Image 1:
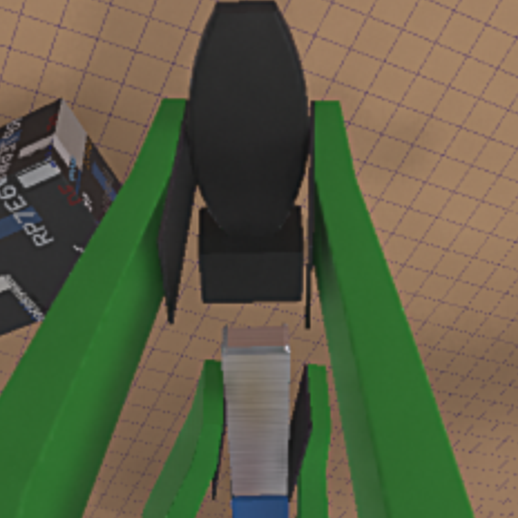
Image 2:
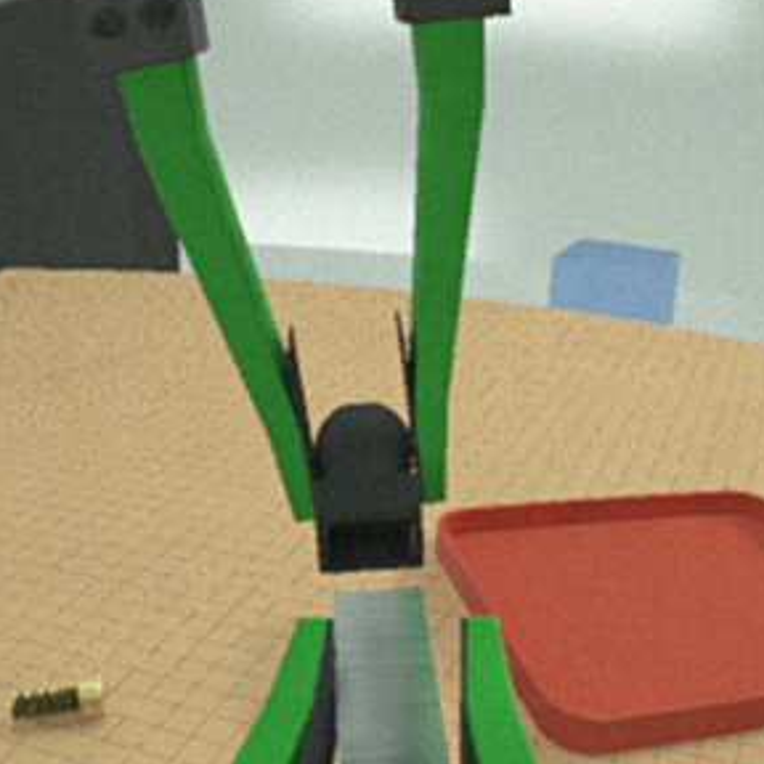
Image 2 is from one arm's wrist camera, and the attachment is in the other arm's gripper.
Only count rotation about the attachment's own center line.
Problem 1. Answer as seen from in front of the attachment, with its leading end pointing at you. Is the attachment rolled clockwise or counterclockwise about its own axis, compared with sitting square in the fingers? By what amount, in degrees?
clockwise, 5°
